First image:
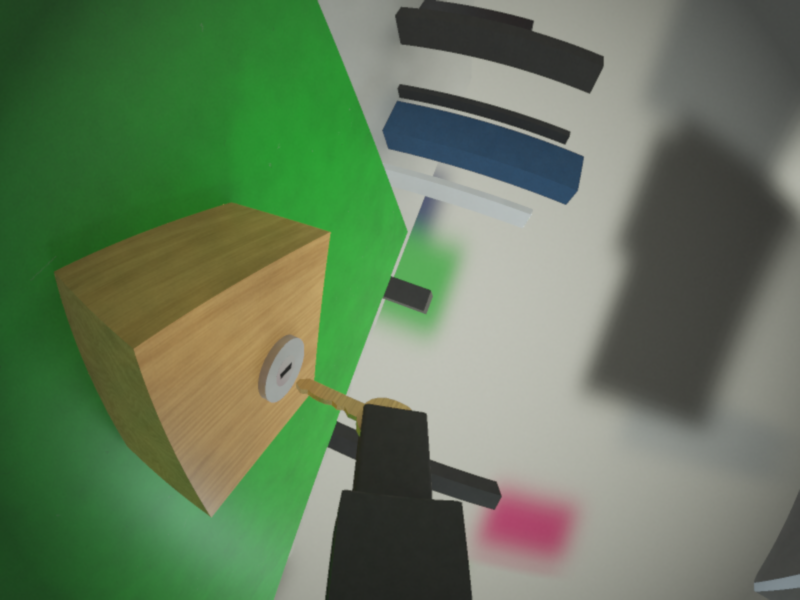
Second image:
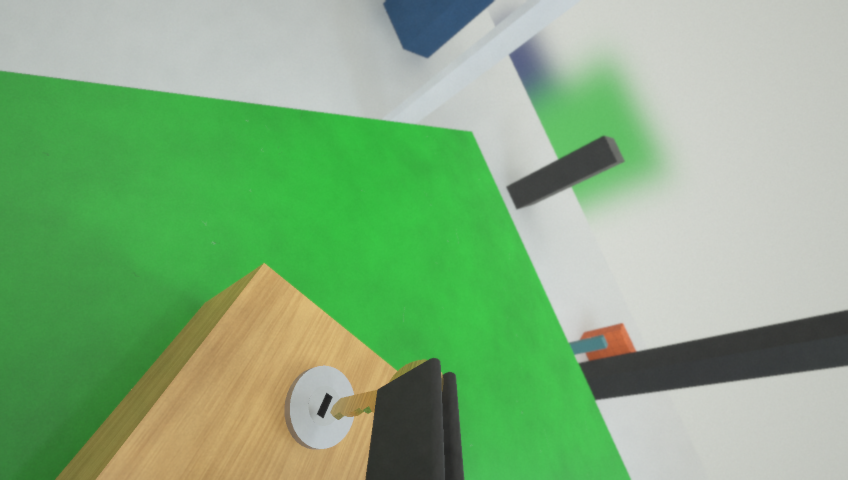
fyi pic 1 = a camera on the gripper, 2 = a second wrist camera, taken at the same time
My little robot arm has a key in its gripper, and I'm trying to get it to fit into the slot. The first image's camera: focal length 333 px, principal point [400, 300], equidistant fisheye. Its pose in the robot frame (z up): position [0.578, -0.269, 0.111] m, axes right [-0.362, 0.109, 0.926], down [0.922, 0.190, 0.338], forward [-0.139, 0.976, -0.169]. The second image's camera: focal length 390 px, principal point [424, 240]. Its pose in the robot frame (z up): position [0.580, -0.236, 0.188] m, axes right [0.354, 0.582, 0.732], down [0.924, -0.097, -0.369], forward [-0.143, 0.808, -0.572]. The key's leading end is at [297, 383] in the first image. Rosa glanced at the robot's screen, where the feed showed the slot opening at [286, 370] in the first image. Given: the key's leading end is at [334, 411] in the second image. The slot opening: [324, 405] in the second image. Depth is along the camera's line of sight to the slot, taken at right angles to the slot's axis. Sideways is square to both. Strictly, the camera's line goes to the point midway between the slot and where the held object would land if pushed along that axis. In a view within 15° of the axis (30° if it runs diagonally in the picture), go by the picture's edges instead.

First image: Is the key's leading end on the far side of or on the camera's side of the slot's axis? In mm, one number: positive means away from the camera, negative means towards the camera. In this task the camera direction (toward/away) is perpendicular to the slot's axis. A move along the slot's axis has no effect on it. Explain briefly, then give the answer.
The first image: tip at [297, 383], slot at [286, 370]
The second image: tip at [334, 411], slot at [324, 405]
Let g be the gap along the axis, d the offset away from the first image's camera, and s the offset downward in the first image
s ≈ 2.4 mm
In the first image it looks 6.0 mm out along the axis: 0.92 g + 0.39 d = 6.0
In the second image it looks 2.8 mm out along the axis: 0.57 g + 0.82 d + 0.03 s = 2.8
Solving: g = 7.2 mm, d = -1.7 mm
=> -1.7
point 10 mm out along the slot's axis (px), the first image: [307, 381]
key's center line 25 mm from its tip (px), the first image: [356, 410]
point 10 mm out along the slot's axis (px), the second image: [341, 401]
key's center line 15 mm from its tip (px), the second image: [361, 405]
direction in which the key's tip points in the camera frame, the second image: [-0.73, 0.37, 0.57]
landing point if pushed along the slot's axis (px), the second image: [321, 413]
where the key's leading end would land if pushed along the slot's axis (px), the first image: [281, 375]
